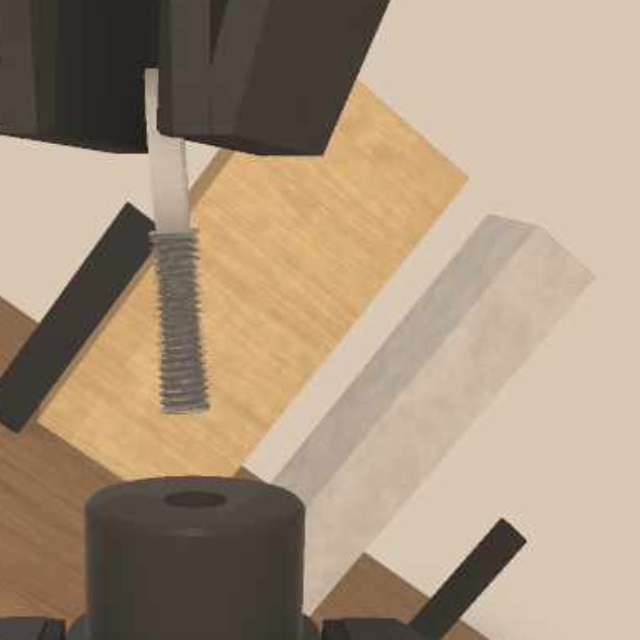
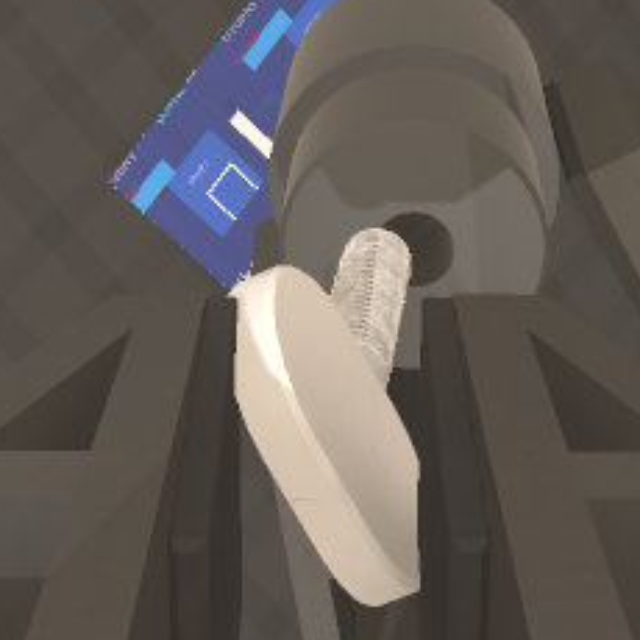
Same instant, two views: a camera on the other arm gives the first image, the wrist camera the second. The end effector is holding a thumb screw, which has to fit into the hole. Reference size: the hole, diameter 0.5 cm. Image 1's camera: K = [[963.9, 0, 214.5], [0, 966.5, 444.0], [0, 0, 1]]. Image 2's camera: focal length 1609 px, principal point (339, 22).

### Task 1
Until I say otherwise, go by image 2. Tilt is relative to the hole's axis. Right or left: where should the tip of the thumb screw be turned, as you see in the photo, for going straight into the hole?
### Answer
left

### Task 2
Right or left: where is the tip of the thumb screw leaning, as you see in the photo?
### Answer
right

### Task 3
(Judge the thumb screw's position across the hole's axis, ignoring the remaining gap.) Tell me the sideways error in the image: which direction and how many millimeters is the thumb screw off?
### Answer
Left, 2.1 mm

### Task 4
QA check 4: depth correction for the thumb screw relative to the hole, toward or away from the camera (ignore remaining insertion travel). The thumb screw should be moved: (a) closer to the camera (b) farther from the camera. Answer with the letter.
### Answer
b

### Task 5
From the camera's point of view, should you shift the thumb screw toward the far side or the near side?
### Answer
The far side
